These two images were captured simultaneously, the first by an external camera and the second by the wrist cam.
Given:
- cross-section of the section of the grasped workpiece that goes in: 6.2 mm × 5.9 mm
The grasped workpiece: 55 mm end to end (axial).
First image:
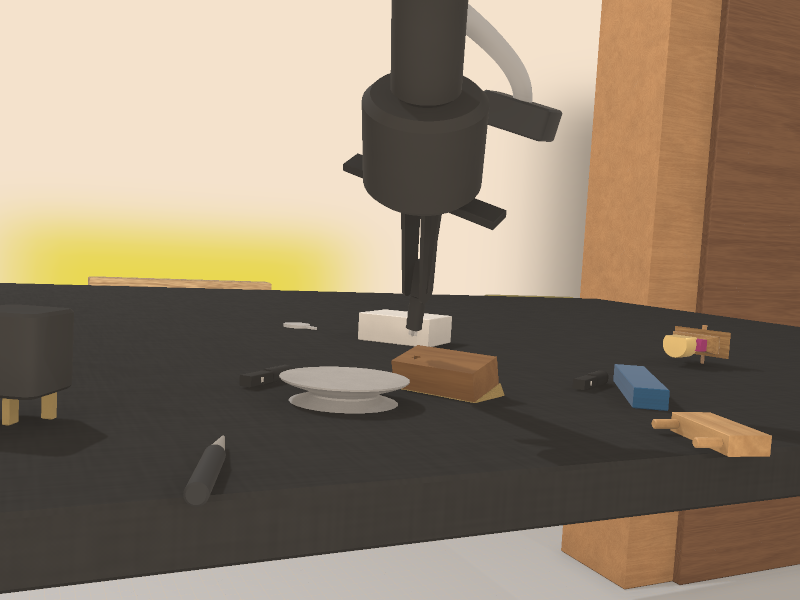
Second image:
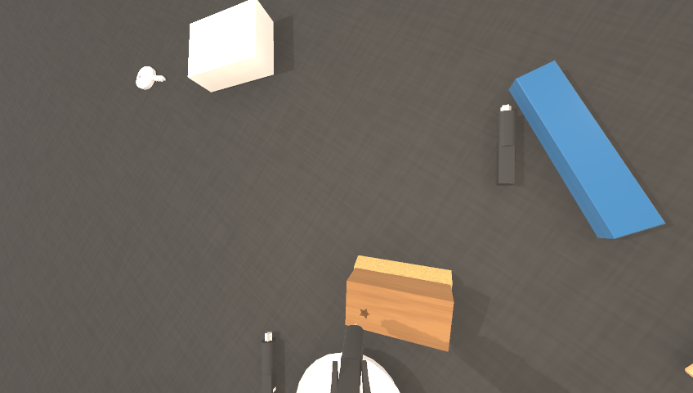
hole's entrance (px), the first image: (416, 357)
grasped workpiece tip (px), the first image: (412, 334)
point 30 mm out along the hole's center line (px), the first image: (412, 316)
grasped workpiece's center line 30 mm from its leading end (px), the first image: (418, 295)
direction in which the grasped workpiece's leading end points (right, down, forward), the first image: [-0.12, 0.93, 0.35]
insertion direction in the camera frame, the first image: [0.10, 0.95, 0.29]
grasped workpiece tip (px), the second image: (355, 327)
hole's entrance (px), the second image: (364, 313)
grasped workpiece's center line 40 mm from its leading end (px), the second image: (349, 385)
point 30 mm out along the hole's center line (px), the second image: (351, 346)
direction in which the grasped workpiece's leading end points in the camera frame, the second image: [0.10, -0.09, 0.99]
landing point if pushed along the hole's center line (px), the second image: (361, 311)
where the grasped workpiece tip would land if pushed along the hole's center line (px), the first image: (415, 356)
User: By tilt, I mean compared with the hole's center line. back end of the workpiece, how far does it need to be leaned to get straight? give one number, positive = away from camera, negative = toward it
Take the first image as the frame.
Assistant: +4°
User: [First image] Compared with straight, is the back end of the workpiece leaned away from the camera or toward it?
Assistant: Toward the camera
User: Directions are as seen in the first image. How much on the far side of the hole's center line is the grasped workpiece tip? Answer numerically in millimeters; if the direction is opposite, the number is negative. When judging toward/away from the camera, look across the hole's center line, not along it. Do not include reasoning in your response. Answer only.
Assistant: +2
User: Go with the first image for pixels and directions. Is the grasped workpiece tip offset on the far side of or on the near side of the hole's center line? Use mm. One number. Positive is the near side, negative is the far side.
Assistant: -2
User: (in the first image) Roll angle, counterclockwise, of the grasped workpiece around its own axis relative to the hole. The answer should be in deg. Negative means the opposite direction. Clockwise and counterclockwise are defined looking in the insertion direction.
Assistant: +4
